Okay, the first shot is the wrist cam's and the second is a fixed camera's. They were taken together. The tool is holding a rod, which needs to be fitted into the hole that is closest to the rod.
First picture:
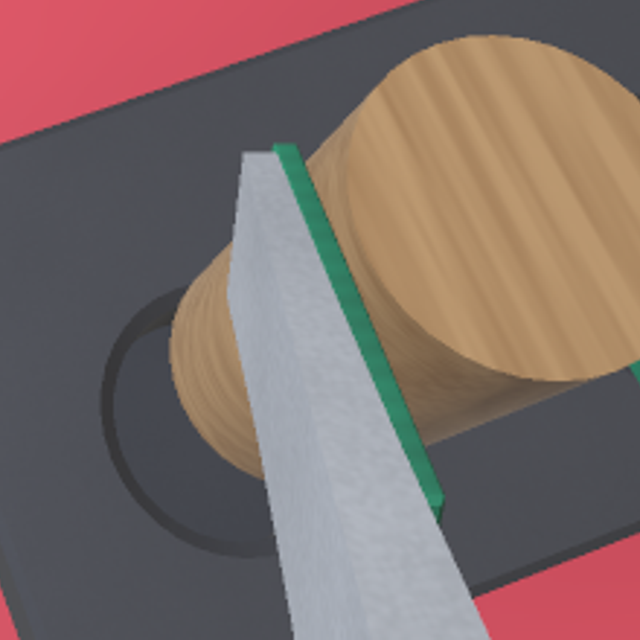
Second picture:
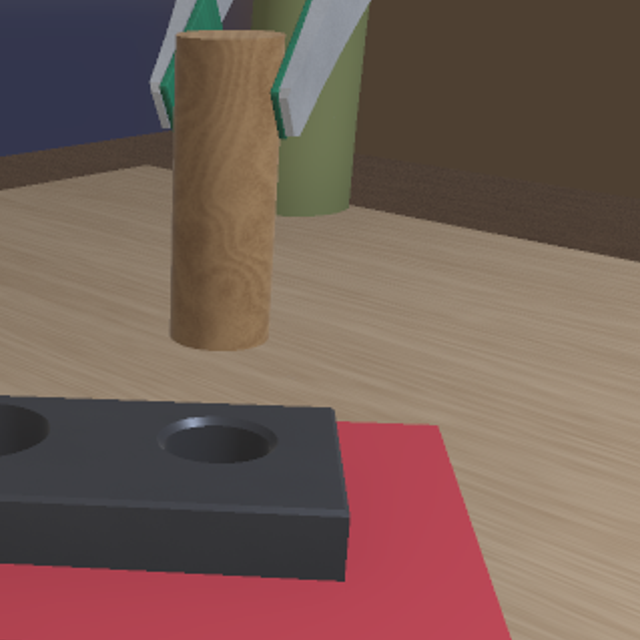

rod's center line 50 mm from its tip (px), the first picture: (418, 271)
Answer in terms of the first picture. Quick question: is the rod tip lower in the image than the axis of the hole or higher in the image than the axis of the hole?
higher
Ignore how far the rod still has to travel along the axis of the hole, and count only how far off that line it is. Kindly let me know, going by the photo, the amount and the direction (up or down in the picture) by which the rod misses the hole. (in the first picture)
Up, 2 mm
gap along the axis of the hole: 31 mm
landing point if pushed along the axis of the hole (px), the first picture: (229, 401)
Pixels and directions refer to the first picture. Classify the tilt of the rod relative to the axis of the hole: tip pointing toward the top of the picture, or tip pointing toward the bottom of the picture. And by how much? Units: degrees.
0°
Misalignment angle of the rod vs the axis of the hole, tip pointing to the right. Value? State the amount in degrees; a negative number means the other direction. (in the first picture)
0
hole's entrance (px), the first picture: (231, 415)
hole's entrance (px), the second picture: (217, 439)
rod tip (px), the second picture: (219, 335)
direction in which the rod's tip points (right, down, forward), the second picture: [0.01, 0.90, 0.43]
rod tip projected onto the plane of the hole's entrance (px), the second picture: (215, 441)
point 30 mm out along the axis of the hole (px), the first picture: (286, 379)
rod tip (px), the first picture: (286, 362)
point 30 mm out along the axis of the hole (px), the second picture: (221, 336)
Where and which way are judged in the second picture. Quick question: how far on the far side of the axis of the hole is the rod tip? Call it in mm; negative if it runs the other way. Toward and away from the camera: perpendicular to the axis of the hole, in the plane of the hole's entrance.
-2
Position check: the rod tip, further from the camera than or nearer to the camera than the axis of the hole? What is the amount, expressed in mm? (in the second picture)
nearer, 2 mm
